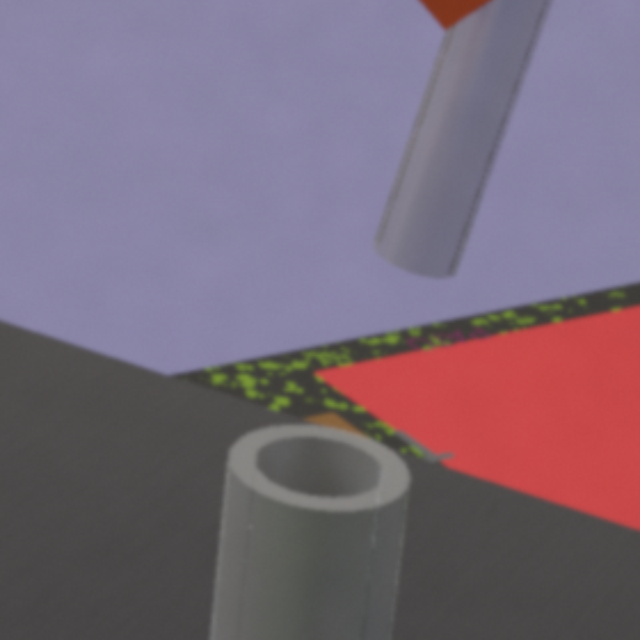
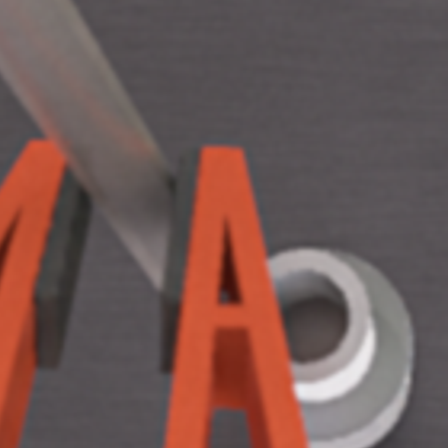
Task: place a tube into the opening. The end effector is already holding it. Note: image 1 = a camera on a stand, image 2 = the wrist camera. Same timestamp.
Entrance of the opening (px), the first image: [318, 466]
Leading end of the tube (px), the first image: [414, 257]
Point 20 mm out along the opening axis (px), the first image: [339, 281]
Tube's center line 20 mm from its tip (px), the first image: [477, 76]
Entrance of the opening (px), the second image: [303, 316]
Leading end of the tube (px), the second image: [195, 280]
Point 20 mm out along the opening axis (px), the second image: [295, 298]
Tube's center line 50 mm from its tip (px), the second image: [97, 130]
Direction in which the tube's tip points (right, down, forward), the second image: [0.13, 0.46, 0.88]
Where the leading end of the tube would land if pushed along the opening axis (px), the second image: [210, 298]
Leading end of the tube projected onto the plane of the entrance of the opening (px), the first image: [393, 428]
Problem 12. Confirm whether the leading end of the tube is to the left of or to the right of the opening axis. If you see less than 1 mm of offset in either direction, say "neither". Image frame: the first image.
Right
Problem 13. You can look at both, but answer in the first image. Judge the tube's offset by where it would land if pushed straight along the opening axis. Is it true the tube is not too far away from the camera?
No
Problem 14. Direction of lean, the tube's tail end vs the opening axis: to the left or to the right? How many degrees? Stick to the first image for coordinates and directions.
Right, 11°
